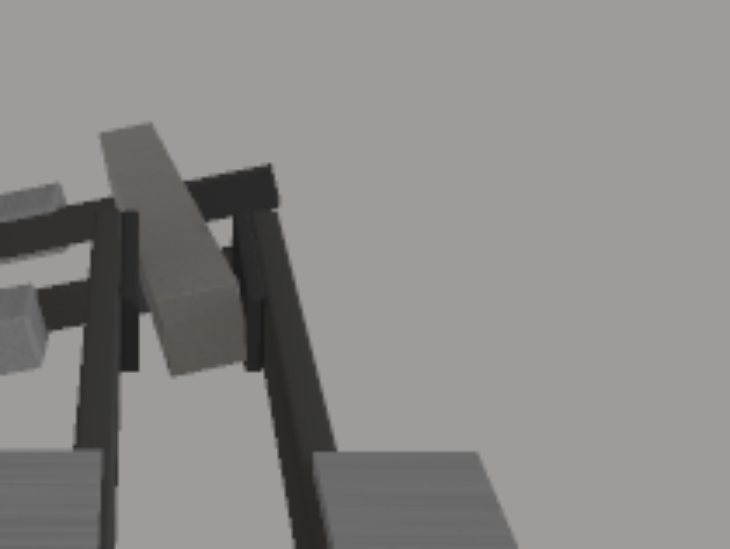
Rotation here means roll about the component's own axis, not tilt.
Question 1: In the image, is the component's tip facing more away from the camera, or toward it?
Away
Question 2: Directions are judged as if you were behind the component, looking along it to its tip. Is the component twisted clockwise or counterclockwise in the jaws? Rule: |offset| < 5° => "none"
Counterclockwise
